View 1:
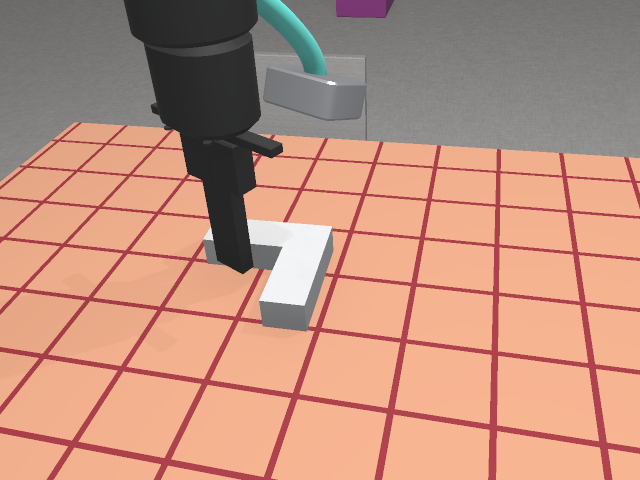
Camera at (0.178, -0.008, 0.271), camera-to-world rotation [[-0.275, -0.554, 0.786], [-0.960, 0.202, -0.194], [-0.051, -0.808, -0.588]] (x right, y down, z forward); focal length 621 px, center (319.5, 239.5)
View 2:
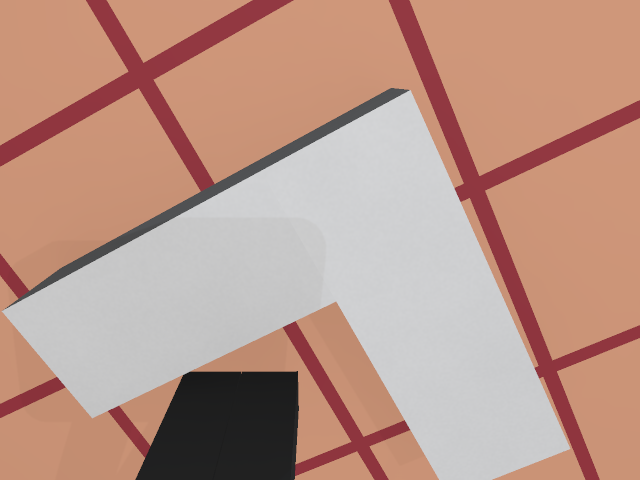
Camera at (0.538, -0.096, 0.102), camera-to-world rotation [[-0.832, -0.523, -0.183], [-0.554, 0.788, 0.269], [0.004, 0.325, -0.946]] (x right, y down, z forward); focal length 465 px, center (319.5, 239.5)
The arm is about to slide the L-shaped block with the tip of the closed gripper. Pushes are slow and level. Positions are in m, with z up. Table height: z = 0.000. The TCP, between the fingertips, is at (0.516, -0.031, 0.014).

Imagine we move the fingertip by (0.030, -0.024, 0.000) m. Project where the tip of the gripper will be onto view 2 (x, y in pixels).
(174, 234)

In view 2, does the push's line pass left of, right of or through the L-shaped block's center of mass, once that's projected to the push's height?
Left of it

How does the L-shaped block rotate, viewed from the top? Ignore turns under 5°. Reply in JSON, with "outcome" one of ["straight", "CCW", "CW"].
{"outcome": "CW"}
